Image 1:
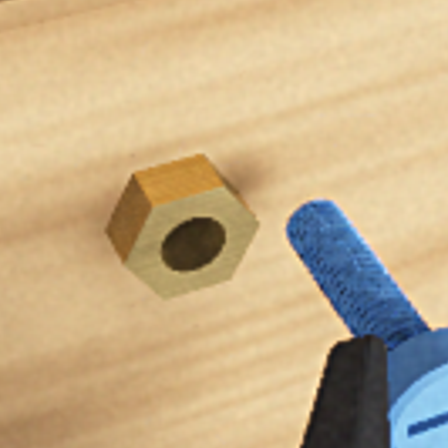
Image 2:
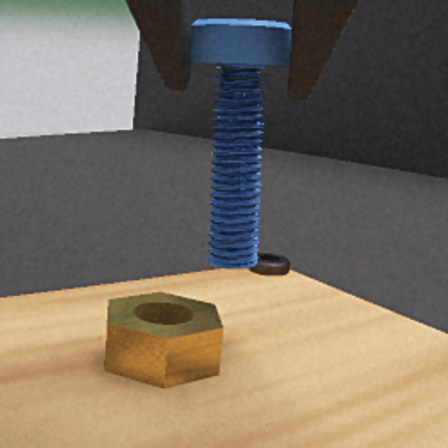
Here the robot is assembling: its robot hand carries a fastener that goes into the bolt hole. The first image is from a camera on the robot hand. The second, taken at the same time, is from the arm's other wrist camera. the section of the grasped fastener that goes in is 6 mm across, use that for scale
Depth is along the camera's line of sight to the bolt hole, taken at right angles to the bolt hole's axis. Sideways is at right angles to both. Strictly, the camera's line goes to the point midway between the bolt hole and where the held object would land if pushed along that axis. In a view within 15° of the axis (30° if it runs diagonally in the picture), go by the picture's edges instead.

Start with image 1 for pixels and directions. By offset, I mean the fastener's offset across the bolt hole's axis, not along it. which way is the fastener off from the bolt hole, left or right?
right
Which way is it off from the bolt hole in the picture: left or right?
Right
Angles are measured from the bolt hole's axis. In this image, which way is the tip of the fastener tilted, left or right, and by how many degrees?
Right, 2 degrees
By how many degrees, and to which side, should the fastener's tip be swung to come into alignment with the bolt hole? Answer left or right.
2 degrees, left
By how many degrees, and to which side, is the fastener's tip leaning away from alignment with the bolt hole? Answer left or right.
2 degrees, right
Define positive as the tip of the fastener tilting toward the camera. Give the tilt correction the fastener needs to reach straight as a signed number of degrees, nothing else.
3
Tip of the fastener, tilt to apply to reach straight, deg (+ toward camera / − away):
3°
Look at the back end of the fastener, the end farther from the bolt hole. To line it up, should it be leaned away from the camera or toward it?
Away
